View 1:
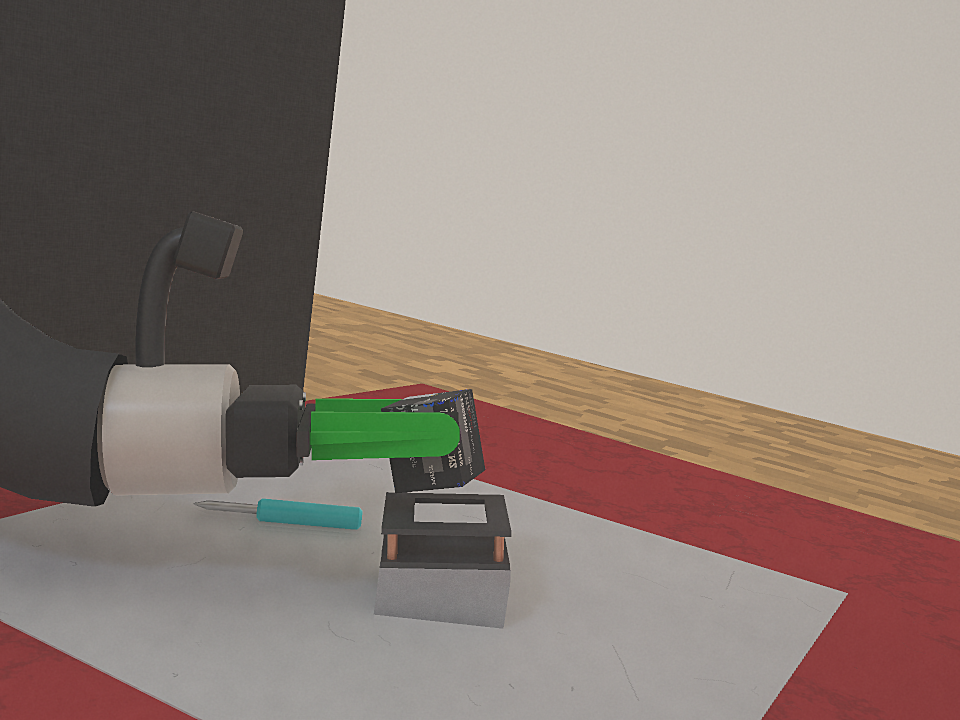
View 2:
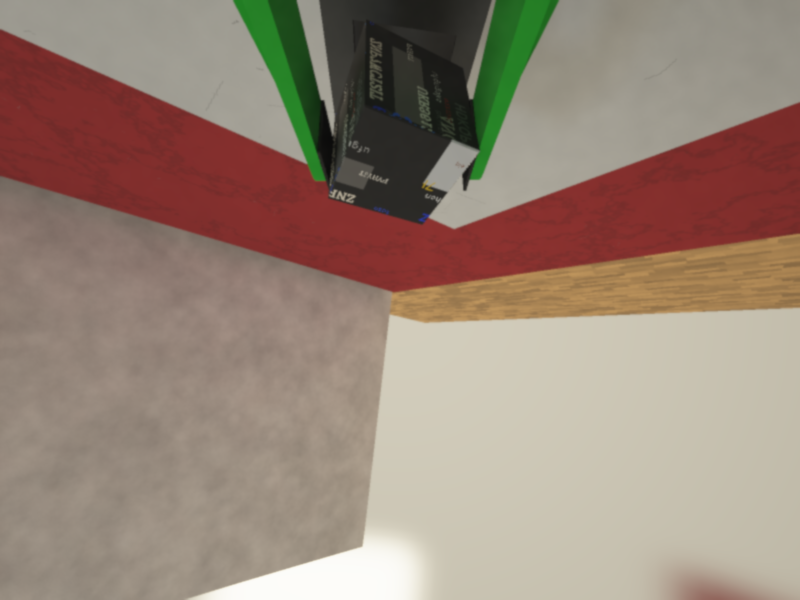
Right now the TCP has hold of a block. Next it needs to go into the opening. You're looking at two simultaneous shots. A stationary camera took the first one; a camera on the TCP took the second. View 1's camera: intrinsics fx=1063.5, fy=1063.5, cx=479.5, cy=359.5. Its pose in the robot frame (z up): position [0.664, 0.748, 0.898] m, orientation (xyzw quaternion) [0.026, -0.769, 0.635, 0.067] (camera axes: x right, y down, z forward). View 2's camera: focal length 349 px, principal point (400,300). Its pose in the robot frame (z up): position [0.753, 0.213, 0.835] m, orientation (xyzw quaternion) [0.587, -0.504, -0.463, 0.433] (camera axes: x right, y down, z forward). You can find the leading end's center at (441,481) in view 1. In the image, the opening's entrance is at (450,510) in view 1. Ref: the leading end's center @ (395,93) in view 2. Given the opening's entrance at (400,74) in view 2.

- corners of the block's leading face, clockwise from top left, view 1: (396,493), (421,477), (484,470), (462,486)
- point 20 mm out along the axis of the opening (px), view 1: (451,473)
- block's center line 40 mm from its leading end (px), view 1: (428,406)
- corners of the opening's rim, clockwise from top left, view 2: (352,19), (456,35), (438,117), (357,106)
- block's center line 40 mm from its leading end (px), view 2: (398,168)
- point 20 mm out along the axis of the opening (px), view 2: (395,113)
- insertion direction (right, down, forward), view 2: [0.10, -0.95, 0.29]
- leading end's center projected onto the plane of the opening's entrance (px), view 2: (399,62)
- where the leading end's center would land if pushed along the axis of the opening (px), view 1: (440,510)
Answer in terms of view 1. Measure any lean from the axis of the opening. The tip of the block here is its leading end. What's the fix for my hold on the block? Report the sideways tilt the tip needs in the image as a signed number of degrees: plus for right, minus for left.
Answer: -11°
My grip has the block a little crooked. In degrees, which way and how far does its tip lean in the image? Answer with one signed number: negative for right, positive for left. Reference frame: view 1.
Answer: -11°
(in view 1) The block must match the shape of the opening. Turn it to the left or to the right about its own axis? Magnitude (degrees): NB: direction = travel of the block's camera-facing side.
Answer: right, 20°
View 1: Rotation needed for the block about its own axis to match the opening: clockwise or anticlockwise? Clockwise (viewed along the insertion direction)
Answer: anticlockwise
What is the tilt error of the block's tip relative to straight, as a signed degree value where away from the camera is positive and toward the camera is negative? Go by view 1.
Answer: -7°
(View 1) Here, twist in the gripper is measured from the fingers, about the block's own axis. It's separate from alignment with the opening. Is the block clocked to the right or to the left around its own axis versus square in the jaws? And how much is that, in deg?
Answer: left, 25°
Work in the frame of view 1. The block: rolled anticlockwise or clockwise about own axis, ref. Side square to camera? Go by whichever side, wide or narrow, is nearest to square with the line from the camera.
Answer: clockwise
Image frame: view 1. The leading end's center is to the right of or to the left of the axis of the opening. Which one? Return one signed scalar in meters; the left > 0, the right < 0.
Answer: 0.0052
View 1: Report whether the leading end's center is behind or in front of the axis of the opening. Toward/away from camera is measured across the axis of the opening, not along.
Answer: in front
